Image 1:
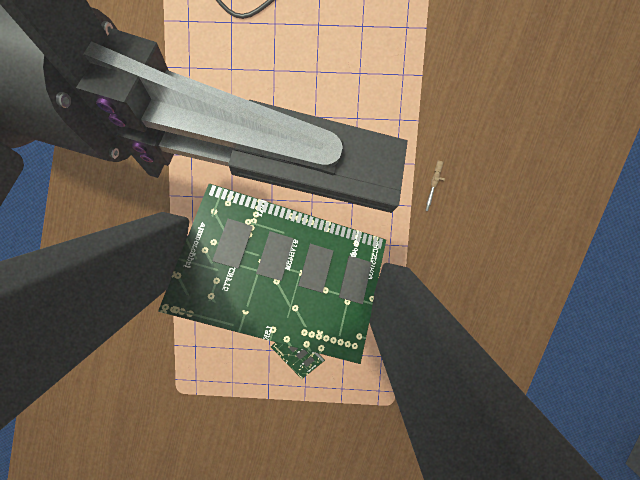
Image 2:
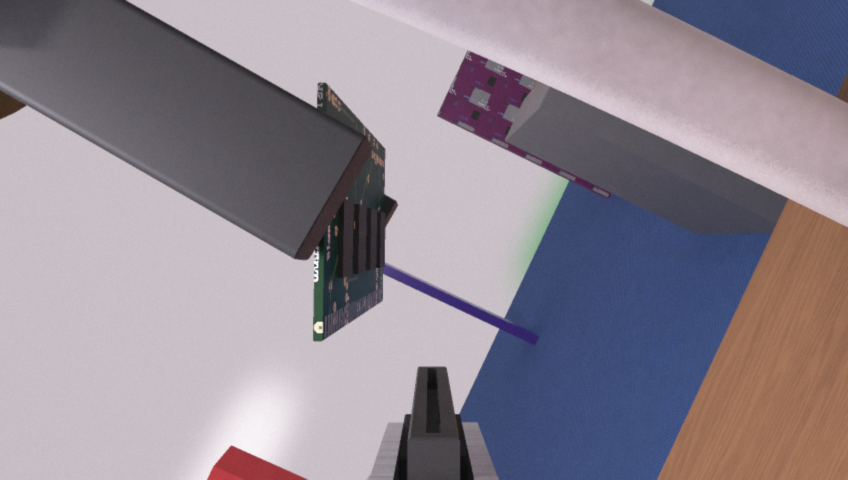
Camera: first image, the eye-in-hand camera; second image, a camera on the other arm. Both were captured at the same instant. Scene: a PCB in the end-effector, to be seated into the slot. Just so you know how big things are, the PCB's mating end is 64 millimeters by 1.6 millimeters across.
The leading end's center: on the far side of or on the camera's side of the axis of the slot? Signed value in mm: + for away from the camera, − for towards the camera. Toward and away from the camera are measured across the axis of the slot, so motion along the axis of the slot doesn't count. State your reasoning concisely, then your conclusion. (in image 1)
Image 1: leading end at [300, 212], slot at [314, 190]
Image 2: leading end at [356, 316], slot at [432, 392]
Let g be the gap along the axis, d the offset away from image 1's camera, and s the offset to the right in image 1
s ≈ -3.0 mm
In image 1 it looks 8.5 mm out along the axis: 0.91 g + 0.43 d + 0.01 s = 8.5
In image 2 it looks -17.0 mm across the axis (right is positive): 1.0 d - 0.01 s = -17.0
Solving: g = 17.4 mm, d = -17.0 mm
So: -17.0
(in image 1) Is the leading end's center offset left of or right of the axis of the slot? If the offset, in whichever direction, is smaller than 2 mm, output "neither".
Left
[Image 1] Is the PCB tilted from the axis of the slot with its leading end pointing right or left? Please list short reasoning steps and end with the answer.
Leading end at [300, 212]
30 mm back along its center line: [275, 297]
If it were straight, that would be at [280, 298]
The difference has a component of 5.4 px left
At about 3.14 px/mm, that's 5.4 / 3.14 = 1.7 mm
Its tail end leans asin(1.7 / 30) = 3° that way, so its leading end points right
So: Right
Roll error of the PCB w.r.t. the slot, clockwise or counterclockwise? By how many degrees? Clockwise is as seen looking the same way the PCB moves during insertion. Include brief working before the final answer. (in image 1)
Across its leading end, its midline runs from [212, 184] to [382, 238]
Matched to the slot, that would run from [213, 187] to [385, 237]
So it's rolled about 4° clockwise
So: 4° clockwise
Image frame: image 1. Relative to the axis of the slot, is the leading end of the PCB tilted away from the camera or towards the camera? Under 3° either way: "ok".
ok
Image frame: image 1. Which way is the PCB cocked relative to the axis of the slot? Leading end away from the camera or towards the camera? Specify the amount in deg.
1° towards
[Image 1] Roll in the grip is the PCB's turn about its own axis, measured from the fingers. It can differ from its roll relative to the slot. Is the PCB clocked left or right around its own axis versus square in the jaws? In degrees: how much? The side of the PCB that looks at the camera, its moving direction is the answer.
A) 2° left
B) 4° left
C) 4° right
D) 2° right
C
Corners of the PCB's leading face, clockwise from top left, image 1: [212, 183], [383, 238], [381, 239], [212, 185]
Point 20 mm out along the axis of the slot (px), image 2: [432, 303]
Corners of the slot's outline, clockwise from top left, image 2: [427, 368], [436, 368], [441, 432], [425, 432]
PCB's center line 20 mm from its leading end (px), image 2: [358, 226]
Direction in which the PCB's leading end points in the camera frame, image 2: [-0.02, 1.00, 0.00]
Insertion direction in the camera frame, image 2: [0.00, 1.00, -0.06]
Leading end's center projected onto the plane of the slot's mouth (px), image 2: [356, 395]
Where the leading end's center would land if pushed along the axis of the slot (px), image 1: [310, 169]
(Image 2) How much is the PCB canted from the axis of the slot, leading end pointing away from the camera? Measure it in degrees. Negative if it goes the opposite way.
3
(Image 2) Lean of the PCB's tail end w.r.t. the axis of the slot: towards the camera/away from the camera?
Towards
